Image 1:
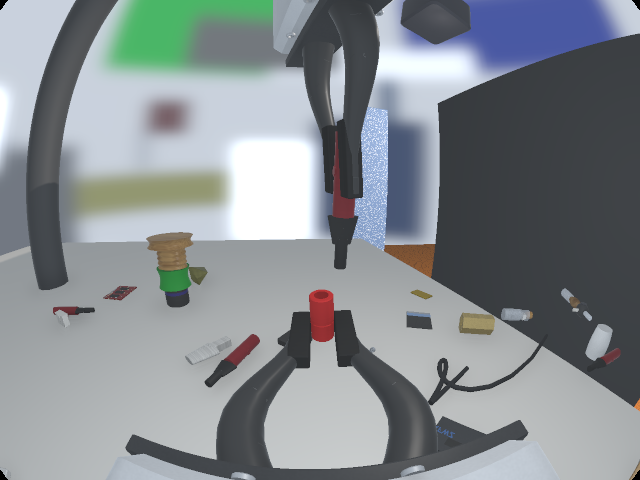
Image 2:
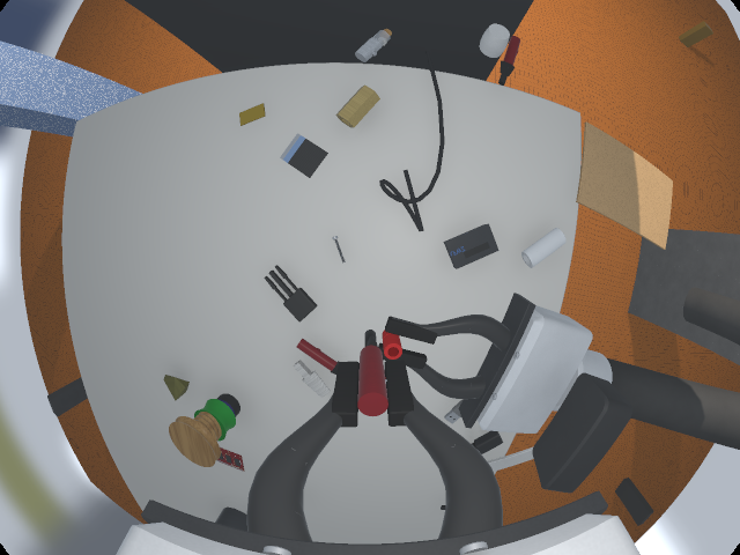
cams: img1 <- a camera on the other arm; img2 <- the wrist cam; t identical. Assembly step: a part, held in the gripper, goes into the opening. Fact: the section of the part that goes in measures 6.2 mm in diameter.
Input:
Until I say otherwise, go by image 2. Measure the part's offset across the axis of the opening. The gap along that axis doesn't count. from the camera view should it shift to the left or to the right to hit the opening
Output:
to the right

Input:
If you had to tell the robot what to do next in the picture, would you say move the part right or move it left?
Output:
I'd say move it right.

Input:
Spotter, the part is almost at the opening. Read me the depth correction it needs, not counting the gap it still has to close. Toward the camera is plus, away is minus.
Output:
-15.7 mm

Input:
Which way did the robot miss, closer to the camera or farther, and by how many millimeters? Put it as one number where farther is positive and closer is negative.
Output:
-15.7 mm

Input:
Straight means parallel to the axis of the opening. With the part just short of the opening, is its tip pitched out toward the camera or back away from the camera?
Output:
Back away from the camera

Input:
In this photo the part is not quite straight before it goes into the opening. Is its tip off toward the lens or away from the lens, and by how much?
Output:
Away from the lens, 3.9°
